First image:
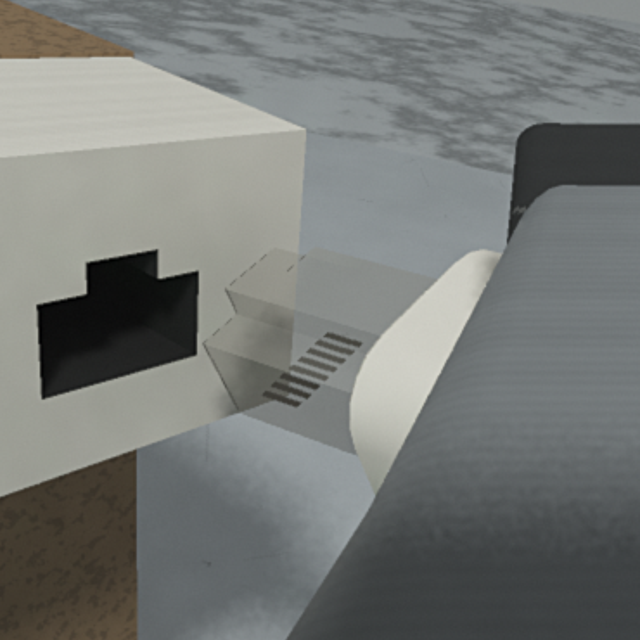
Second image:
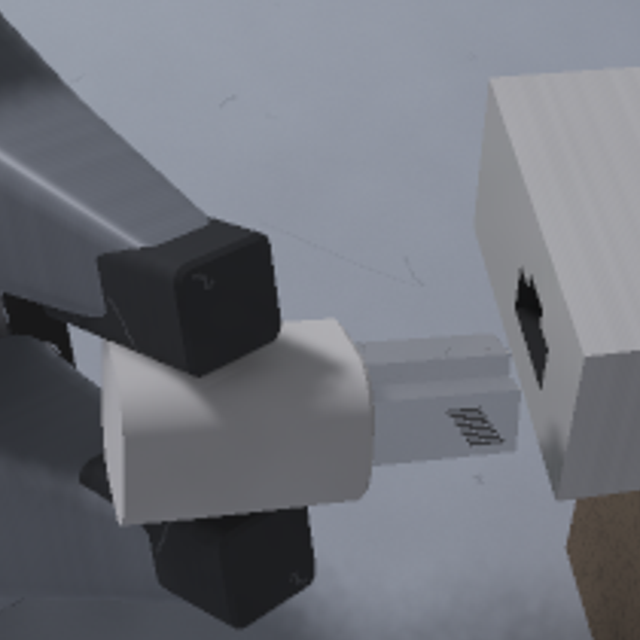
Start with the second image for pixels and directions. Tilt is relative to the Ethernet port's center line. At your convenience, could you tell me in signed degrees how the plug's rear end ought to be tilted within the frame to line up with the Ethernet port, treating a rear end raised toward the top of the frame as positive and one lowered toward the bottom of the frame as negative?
-2°
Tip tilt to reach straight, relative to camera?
8° toward the camera.
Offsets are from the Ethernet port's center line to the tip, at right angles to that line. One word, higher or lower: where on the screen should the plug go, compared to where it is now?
higher
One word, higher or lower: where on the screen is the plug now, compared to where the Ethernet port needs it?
lower
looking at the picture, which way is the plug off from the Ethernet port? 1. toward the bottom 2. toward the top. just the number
1
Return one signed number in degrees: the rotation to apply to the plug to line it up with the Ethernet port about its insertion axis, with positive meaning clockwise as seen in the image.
24
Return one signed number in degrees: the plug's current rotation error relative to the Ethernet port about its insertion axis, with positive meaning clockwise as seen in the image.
-24
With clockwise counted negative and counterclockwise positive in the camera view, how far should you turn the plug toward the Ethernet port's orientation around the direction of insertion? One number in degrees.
-24°
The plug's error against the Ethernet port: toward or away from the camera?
Toward
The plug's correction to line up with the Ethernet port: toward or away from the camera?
Away
